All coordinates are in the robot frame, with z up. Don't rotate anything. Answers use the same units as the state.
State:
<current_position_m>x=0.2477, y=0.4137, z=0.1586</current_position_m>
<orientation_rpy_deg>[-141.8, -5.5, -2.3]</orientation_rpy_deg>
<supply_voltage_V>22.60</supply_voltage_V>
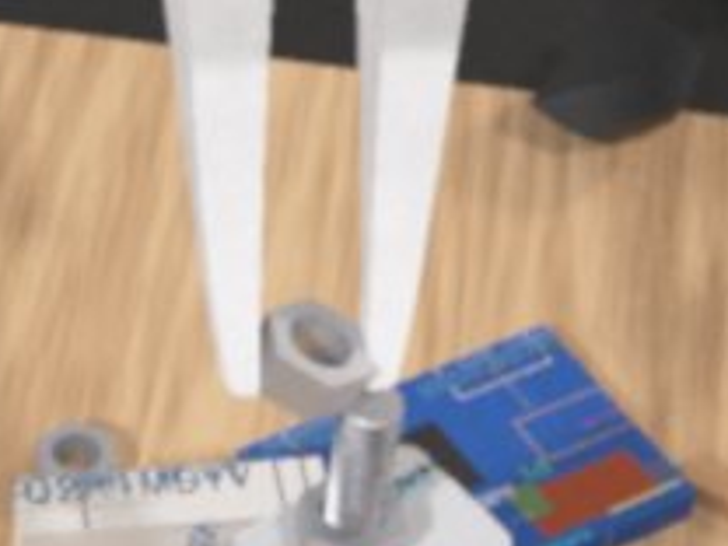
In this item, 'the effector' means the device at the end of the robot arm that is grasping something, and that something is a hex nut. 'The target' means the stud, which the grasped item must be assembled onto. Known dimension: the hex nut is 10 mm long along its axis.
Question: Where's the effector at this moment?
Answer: x=0.2477, y=0.4137, z=0.1586
